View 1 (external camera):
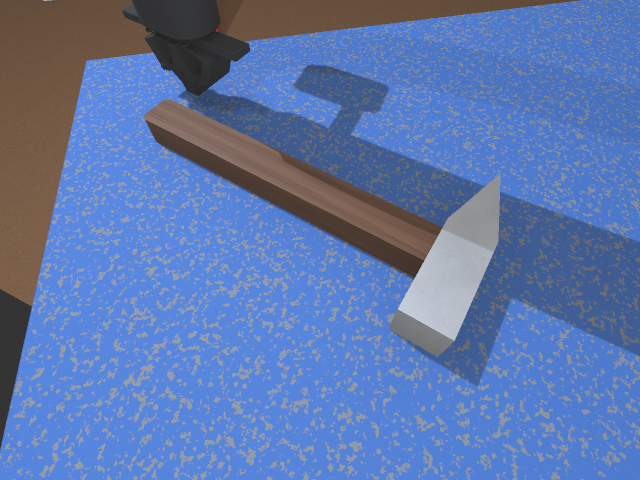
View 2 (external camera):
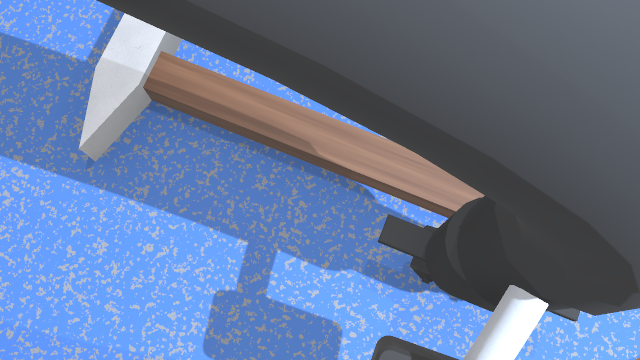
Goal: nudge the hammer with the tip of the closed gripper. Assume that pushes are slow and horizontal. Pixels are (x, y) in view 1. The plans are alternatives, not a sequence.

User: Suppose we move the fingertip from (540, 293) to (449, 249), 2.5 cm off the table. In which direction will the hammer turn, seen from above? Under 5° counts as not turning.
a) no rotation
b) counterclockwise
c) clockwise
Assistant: a

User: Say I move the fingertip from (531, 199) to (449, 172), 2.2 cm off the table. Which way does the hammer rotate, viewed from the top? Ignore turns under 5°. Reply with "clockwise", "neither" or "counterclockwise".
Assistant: counterclockwise

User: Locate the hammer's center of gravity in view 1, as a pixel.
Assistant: (428, 255)
